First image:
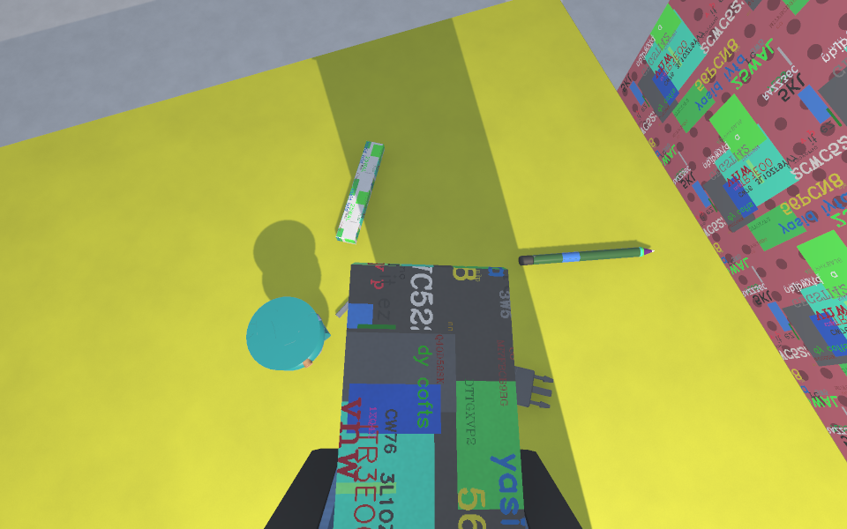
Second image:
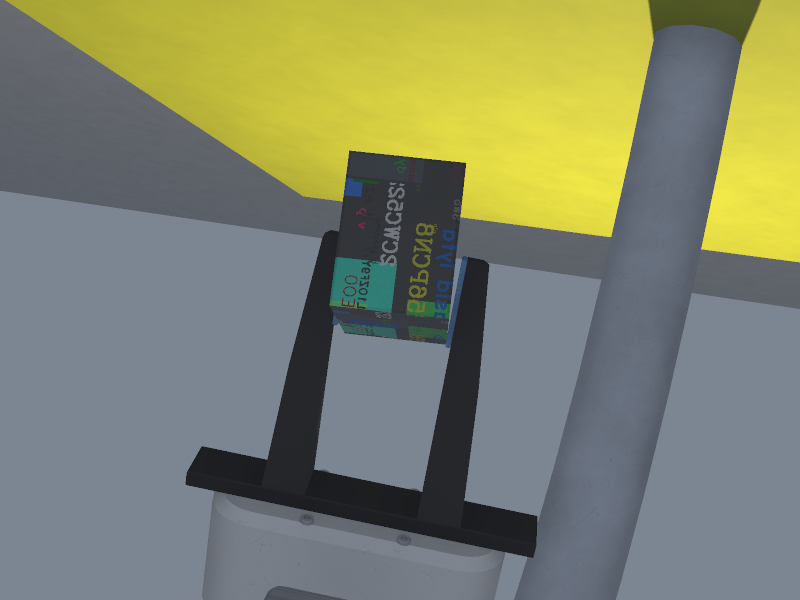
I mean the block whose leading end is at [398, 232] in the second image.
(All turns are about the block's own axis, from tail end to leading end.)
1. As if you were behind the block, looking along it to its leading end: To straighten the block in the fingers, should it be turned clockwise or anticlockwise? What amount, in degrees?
5 degrees anticlockwise
